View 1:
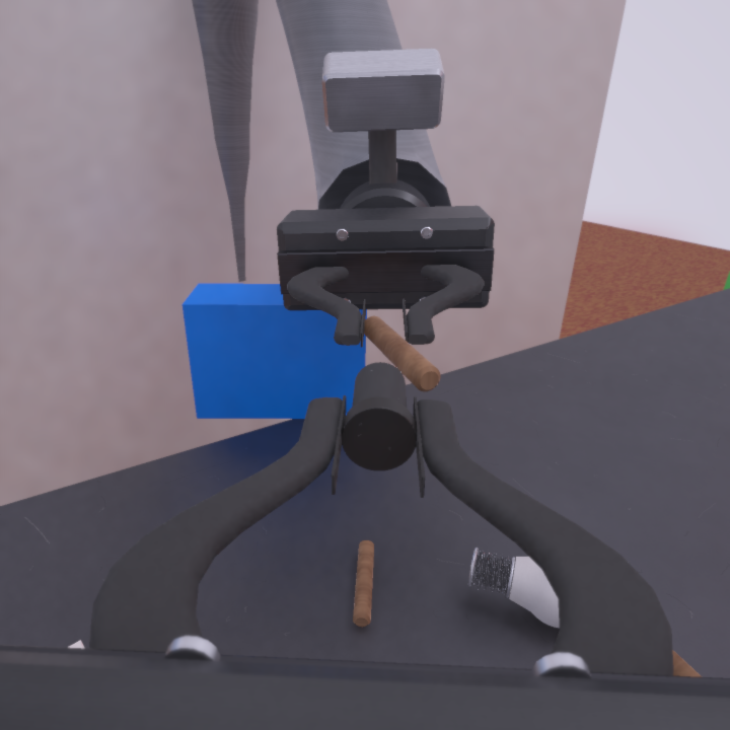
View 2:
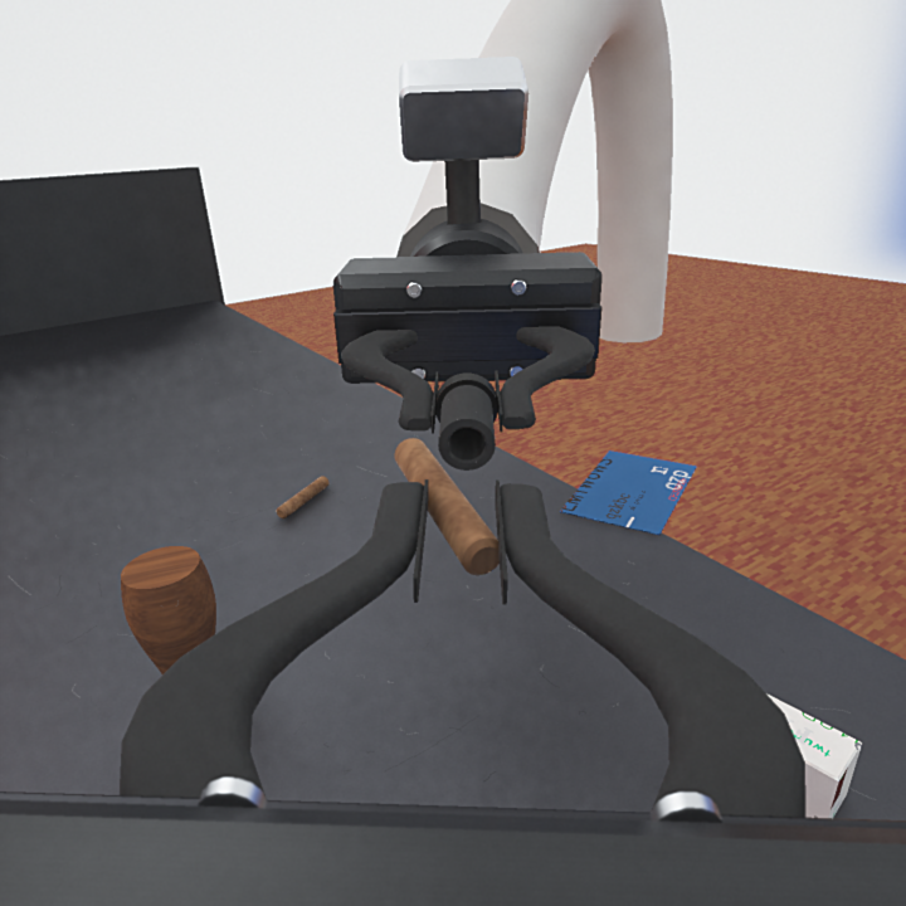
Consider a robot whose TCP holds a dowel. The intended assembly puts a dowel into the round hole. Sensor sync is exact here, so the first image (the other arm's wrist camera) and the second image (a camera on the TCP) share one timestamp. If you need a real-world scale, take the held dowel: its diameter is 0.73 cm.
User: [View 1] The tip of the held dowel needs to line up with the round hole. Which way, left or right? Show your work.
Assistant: Tip at x=429, y=380, round hole at x=380, y=385
Gap along the axis ≈ 3.1 mm
Pushed straight in, it lands at x=430, y=386
Its miss has a component of 50.1 px right
Scale that way ≈ 4.04 px/mm
Offset = 50.1 / 4.04 = 12.4 mm
Answer: left

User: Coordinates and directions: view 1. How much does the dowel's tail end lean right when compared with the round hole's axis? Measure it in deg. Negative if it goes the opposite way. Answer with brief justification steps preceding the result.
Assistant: Tip at x=429, y=380
30 mm back along its center line: x=386, y=339
If it were straight, that would be at x=422, y=336
The difference has a component of 36.1 px left
At about 3.33 px/mm, that's 36.1 / 3.33 = 10.8 mm
Its tail end leans asin(10.8 / 30) = 21° that way, so its tip points right
Answer: -21
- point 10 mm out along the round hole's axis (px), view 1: x=380, y=368
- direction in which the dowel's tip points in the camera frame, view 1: [0.31, 0.39, -0.86]
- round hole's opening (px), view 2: x=466, y=445
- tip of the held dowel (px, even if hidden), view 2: x=409, y=451
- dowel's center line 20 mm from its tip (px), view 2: x=439, y=494
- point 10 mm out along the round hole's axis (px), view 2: x=466, y=465
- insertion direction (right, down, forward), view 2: [0.04, -0.45, 0.89]
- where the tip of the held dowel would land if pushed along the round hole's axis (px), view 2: x=410, y=445

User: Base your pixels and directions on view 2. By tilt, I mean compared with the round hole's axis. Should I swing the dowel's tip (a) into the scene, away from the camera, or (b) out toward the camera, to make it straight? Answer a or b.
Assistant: b

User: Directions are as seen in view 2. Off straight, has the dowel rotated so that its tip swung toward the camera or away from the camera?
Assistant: Away from the camera
